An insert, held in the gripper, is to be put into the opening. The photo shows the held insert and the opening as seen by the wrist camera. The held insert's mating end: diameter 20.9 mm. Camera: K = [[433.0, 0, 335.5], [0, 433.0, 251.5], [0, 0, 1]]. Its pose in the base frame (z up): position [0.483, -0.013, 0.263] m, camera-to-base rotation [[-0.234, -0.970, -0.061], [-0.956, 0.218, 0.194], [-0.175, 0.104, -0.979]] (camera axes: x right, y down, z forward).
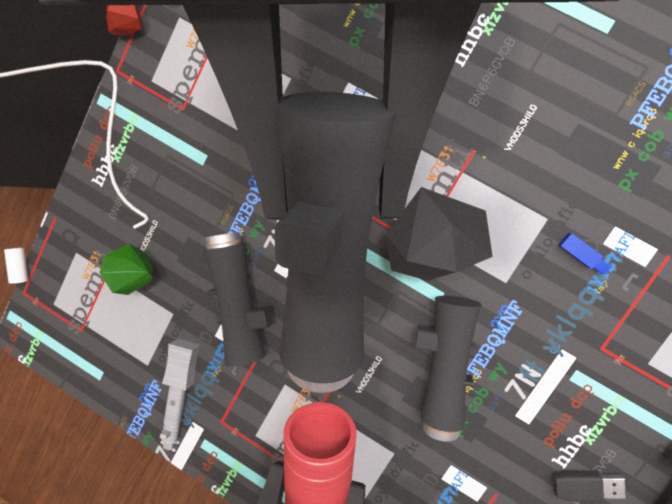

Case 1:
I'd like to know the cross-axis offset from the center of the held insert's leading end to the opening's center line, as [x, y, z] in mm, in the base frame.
[-0.2, -0.7, -0.1]
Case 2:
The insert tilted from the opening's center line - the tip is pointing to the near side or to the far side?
far side
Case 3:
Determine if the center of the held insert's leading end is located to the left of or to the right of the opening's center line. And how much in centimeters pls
left, 0.07 cm
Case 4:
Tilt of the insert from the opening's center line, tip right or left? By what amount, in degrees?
left, 1°
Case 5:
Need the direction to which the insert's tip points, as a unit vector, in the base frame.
[-0.84, 0.34, -0.42]
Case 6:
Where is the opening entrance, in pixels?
(320,430)
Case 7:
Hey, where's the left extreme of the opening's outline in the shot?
(289,429)
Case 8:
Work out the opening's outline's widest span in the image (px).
61 px
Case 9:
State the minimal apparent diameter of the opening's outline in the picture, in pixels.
53 px
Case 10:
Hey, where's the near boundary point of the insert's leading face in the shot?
(319,392)
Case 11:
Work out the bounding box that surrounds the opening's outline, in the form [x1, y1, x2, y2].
[289, 406, 350, 458]
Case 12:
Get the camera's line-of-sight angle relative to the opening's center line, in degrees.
37°
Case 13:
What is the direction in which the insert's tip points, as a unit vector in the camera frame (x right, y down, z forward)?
[-0.06, 0.85, 0.53]
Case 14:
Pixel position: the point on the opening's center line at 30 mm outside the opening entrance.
(323,367)
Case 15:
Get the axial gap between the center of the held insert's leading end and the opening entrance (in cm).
3.00 cm
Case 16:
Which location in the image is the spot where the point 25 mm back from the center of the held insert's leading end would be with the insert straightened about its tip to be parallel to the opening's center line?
(323,302)
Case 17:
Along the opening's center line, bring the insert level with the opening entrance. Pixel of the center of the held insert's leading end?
(318,430)
